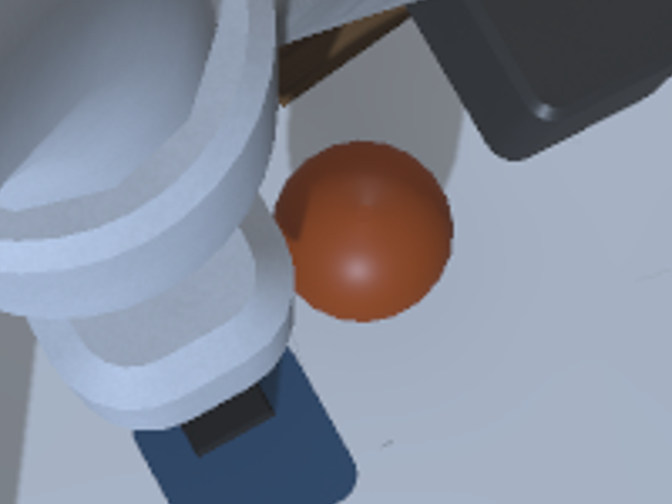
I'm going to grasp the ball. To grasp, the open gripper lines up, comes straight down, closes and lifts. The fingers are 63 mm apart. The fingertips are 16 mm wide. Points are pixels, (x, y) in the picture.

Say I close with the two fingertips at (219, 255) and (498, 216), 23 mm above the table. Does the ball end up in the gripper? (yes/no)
yes
